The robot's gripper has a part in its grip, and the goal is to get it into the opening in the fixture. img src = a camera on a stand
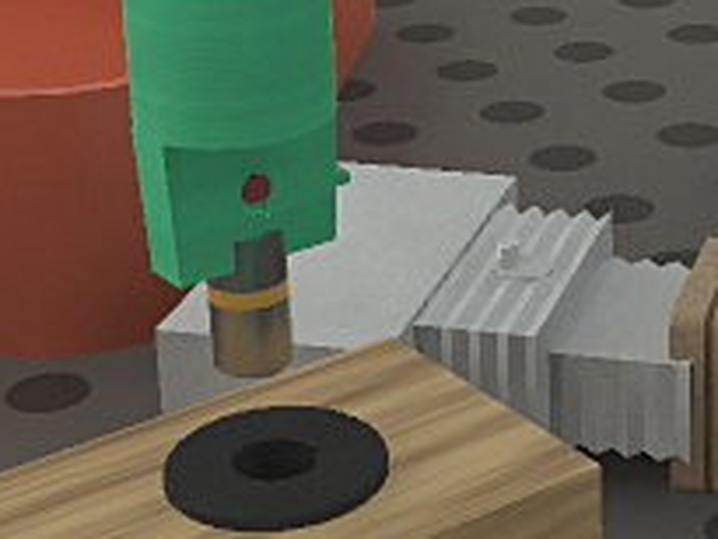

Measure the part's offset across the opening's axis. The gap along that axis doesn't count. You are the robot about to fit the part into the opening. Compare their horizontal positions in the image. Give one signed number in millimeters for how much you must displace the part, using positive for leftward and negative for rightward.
-1.5 mm

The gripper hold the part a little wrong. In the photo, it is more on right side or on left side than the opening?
Left side
